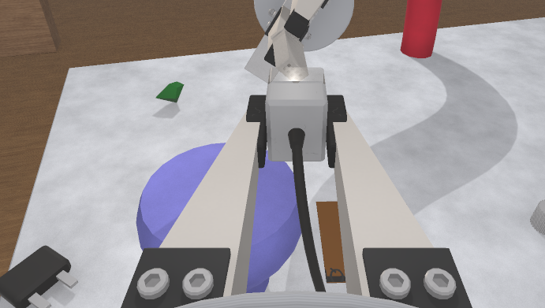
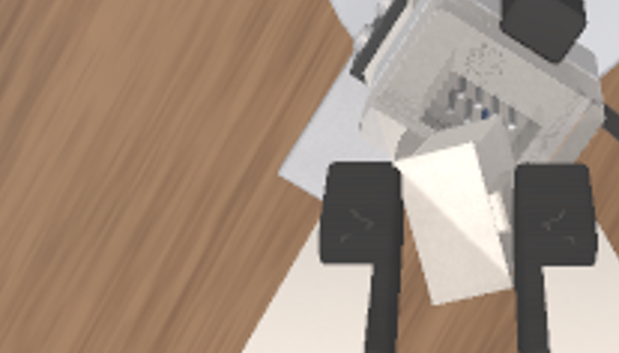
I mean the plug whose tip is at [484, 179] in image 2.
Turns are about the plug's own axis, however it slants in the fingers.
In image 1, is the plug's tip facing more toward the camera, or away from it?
Toward
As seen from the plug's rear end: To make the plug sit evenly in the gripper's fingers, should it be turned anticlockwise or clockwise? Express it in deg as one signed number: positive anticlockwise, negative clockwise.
-16
